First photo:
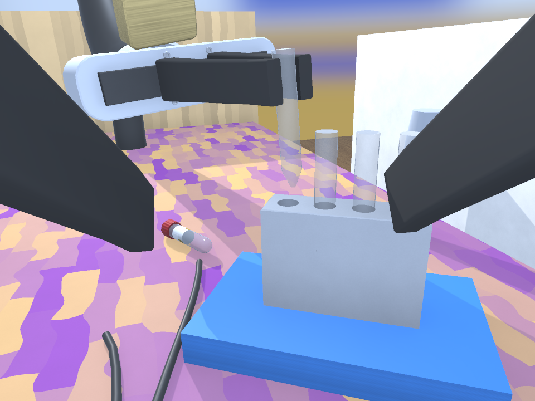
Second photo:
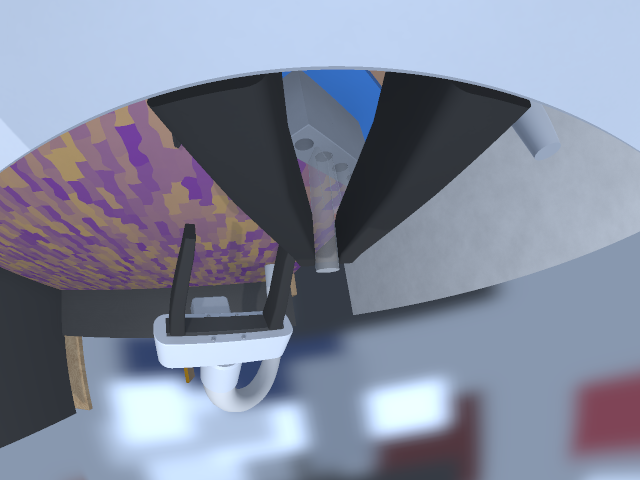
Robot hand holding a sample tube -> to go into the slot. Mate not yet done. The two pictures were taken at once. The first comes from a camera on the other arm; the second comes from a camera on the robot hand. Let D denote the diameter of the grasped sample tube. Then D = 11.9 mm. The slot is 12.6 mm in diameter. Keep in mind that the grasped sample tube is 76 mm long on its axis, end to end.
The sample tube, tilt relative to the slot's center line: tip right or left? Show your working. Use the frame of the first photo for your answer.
Tip at [293, 186]
50 mm back along its center line: [286, 100]
If it were straight, that would be at [292, 99]
The difference has a component of 6.3 px left
At about 1.84 px/mm, that's 6.3 / 1.84 = 3.4 mm
Its rear end leans asin(3.4 / 50) = 4° that way, so its tip points right
Answer: Right
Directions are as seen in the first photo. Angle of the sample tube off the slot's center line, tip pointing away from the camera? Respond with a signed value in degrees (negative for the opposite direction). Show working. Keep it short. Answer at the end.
If it were straight, the sample tube would be seen about 72° from end-on
It's seen about 69° from end-on
Its rear end leans 72 - 69 = 3° towards the camera, so its tip points away from the camera
Answer: +3
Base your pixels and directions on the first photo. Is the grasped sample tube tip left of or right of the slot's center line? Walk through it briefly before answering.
Tip at [293, 186], slot at [287, 202]
Gap along the axis ≈ 7.3 mm
Pushed straight in, it lands at [293, 198]
Its miss has a component of 5.2 px right
Scale that way ≈ 1.71 px/mm
Offset = 5.2 / 1.71 = 3.0 mm
Answer: Right
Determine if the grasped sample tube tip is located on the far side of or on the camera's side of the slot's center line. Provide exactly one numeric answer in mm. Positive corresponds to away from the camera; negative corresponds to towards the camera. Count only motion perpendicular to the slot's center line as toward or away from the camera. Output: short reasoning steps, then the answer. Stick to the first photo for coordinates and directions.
The first photo: tip at [293, 186], slot at [287, 202]
The second photo: tip at [316, 148], slot at [304, 144]
Let g be the gap along the axis, d the offset away from the first photo's camera, and s the offset to the right in the first photo
s ≈ 3.0 mm
In the first photo it looks 9.5 mm out along the axis: 0.94 g + 0.35 d = 9.5
In the second photo it looks 3.4 mm out along the axis: 0.78 g - 0.46 d + 0.42 s = 3.4
Solving: g = 7.3 mm, d = 7.7 mm
Answer: +7.7
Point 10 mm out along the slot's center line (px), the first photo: [287, 186]
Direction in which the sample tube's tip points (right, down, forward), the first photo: [0.10, 0.92, 0.38]
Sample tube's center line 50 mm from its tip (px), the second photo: [323, 222]
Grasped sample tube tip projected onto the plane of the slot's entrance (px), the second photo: [315, 139]
